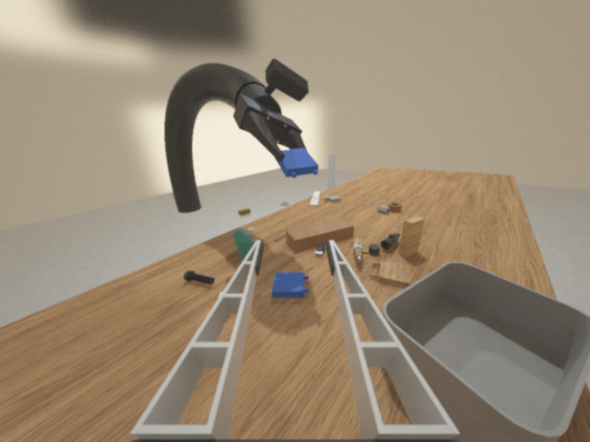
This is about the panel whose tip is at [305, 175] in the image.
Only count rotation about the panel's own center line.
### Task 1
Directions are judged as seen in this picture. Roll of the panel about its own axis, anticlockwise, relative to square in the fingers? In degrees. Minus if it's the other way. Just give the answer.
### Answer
+24

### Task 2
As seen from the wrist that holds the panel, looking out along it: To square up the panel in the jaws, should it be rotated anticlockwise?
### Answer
yes

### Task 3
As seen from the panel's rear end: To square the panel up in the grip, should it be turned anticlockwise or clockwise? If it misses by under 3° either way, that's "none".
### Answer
anticlockwise
